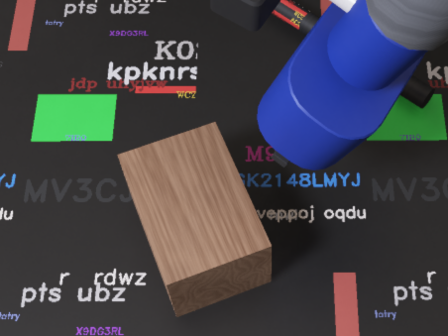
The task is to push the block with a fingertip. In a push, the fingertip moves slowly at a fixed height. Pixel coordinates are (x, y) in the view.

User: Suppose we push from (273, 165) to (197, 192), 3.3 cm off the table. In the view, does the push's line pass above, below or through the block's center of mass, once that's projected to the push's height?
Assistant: Above it

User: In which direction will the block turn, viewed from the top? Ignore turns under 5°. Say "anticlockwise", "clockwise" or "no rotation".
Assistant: anticlockwise
